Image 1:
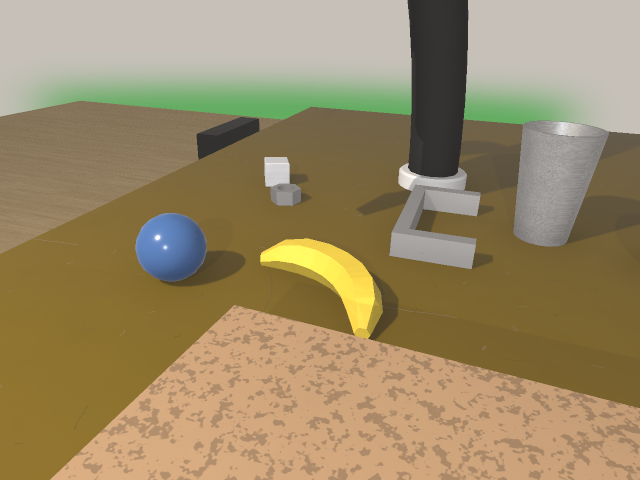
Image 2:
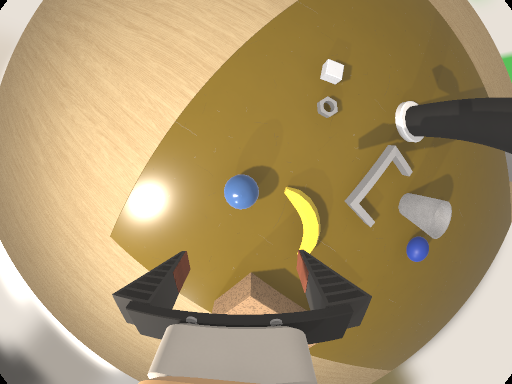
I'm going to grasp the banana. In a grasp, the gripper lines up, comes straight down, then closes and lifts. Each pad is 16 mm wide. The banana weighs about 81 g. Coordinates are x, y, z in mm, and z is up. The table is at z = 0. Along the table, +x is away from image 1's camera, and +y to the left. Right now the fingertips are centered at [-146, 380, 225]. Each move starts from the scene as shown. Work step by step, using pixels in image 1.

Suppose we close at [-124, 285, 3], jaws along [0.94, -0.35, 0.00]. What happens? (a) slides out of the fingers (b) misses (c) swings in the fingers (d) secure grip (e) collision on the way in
Open fingertips: [283, 283] and [315, 247]
Their height above the table: 3 mm
Way in: clear.
The fingers overlap it by 25 mm from their tips.
Width at the pads: 32 mm
Once gripped, the pads press on it about 10° from head-on.
Weight: about 81 g
Center of mass: [331, 274], 40 mm horizontally from the middle of where it's gripped
The pads can hold that.
Answer: d

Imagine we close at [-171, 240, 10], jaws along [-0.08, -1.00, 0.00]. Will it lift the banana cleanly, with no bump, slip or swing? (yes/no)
Open fingertips: [308, 282] and [402, 288]
Their height above the table: 10 mm
Way in: clear.
The fingers overlap it by 19 mm from their tips.
Width at the pads: 46 mm
Once gripped, the pads press on it about 5° from head-on.
Weight: about 81 g
Center of mass: [331, 274], 17 mm horizontally from the middle of where it's gripped
The pads can hold that.
Answer: yes
